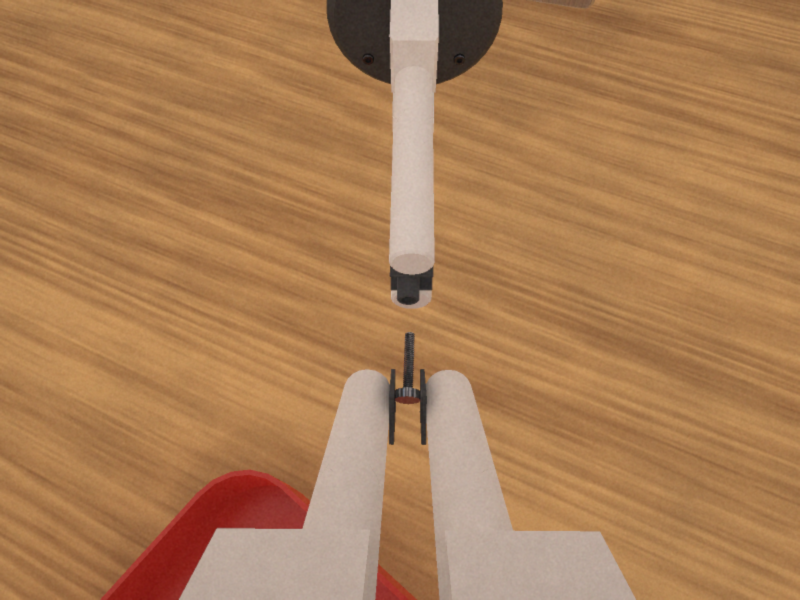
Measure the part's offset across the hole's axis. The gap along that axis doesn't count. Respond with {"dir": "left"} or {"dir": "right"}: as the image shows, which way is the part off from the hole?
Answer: {"dir": "right"}
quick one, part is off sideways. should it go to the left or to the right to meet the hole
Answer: to the left
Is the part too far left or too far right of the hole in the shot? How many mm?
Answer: Right, 0.6 mm
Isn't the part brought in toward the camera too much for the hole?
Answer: Yes
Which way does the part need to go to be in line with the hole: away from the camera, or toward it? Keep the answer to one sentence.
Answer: It needs to go away from the camera.
